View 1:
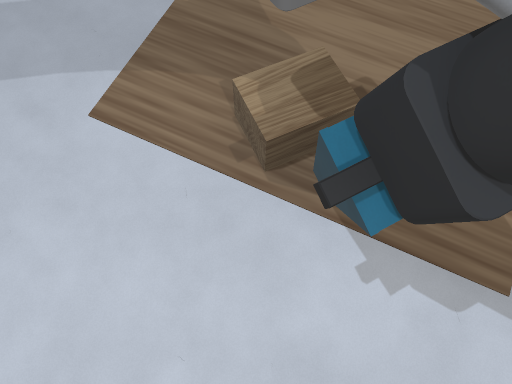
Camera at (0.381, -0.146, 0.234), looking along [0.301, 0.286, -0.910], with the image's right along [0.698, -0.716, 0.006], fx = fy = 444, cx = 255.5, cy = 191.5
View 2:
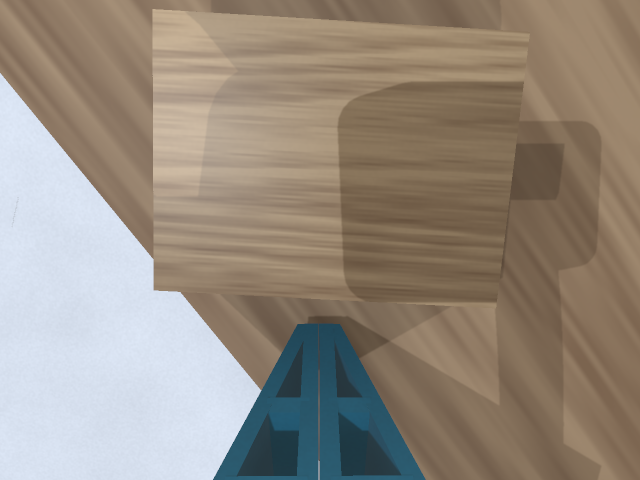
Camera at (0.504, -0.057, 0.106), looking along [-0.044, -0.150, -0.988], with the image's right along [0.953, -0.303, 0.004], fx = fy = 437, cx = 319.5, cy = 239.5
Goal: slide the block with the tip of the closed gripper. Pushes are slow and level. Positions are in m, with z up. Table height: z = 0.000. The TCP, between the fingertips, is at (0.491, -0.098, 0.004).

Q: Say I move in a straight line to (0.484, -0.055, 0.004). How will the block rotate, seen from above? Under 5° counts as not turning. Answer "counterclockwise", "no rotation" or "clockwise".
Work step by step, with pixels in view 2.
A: The push goes from (318, 351) to (231, 192).
In view 2, it goes mostly up.
The center of mass is at (330, 167).
The push's line passes left of the center of mass.
Pushing up, left of the center of mass, turns it clockwise.
Answer: clockwise
